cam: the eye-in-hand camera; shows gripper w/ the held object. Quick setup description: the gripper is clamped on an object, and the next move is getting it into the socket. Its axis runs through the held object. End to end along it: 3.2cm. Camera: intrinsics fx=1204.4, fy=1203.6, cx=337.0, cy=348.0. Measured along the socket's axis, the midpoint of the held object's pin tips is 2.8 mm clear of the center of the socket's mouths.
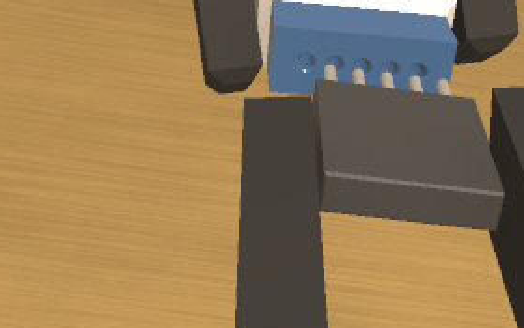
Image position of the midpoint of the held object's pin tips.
(386, 77)
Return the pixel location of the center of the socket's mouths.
(362, 67)
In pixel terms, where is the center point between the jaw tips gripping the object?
(400, 153)
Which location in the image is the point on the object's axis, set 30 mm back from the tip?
(409, 193)
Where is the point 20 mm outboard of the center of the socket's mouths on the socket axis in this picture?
(381, 137)
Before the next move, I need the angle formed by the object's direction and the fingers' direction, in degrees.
0 deg
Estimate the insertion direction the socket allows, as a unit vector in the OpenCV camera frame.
[-0.08, -0.58, 0.81]
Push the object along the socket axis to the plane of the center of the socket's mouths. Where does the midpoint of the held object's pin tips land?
(383, 68)
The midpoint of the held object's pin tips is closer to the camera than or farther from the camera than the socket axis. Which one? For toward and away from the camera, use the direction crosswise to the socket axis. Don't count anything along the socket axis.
Farther
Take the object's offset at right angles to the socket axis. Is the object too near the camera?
No
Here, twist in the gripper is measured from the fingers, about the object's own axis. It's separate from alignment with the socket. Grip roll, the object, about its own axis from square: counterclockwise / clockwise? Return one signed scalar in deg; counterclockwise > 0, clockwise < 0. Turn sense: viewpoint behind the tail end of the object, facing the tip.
-10
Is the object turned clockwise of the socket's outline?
Yes.
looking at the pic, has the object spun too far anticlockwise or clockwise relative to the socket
clockwise
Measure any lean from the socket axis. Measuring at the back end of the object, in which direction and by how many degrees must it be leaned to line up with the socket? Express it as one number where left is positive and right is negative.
-2°
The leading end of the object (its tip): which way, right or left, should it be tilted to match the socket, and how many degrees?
Left, 2°
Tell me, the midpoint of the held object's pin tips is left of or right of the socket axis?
Right
